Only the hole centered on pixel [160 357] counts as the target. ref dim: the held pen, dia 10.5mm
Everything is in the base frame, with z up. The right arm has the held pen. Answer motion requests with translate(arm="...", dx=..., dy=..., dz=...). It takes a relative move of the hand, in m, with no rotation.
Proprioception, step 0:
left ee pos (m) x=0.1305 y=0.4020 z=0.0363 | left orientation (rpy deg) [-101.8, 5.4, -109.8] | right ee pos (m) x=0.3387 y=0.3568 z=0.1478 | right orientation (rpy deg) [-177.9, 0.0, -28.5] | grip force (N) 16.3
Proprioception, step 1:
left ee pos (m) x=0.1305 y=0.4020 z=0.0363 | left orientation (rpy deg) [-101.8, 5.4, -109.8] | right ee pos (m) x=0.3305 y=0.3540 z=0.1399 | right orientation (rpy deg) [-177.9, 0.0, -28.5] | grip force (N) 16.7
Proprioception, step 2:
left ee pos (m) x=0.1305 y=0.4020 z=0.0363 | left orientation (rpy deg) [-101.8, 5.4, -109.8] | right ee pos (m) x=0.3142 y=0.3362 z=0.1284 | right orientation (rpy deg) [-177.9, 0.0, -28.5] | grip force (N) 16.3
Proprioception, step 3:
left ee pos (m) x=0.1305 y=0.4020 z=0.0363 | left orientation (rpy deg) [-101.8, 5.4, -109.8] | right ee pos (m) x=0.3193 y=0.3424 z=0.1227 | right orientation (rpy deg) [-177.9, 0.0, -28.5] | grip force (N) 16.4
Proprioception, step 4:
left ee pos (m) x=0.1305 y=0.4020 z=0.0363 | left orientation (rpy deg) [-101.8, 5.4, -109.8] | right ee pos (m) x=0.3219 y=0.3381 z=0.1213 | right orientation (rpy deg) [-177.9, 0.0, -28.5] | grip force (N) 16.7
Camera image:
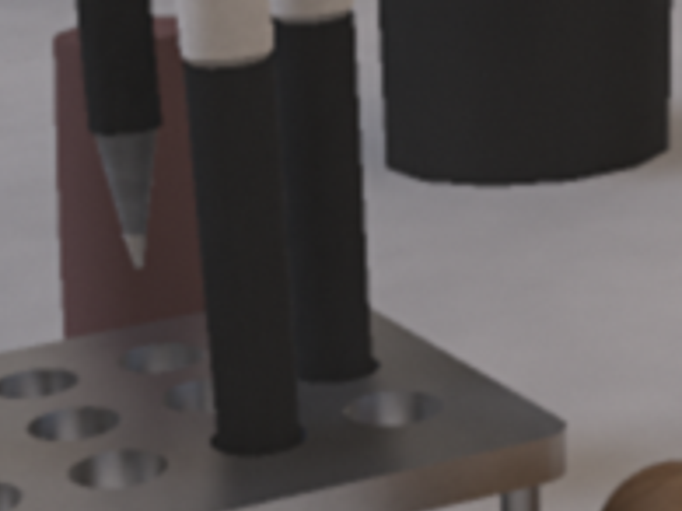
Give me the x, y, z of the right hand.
x=0.3219 y=0.3381 z=0.1213
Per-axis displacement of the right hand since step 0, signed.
x=-0.0168 y=-0.0187 z=-0.0265
